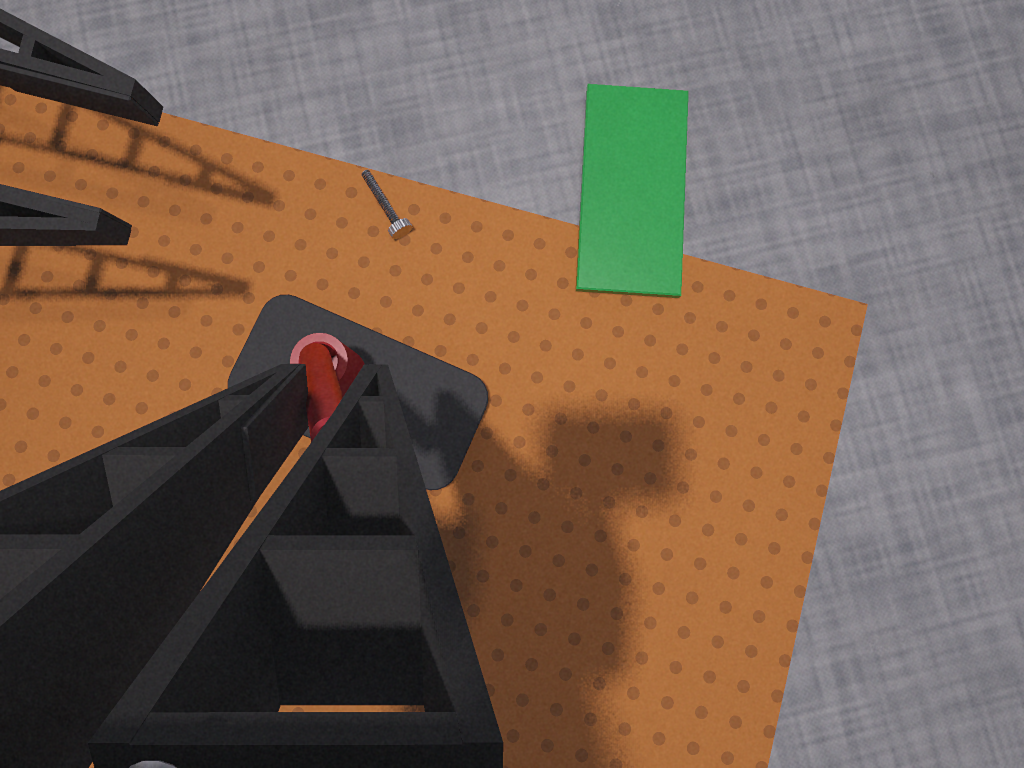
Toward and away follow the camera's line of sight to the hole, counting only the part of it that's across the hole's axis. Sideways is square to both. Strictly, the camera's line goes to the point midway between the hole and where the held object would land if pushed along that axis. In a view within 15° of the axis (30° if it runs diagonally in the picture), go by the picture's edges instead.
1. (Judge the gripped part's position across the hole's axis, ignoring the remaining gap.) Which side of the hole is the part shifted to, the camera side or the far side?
The camera side, 0.8 mm.
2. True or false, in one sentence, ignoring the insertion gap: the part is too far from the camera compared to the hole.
False, it is not too far from the camera.
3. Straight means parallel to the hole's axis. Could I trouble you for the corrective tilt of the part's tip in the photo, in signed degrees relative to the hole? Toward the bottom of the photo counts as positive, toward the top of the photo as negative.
+12°
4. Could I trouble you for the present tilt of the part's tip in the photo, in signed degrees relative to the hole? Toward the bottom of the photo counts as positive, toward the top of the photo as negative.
-12°
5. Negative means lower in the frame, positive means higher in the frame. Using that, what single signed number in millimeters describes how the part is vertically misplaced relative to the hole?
+0.6 mm
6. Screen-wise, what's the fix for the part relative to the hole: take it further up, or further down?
Take it further down on the screen.
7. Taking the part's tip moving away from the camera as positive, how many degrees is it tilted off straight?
29°
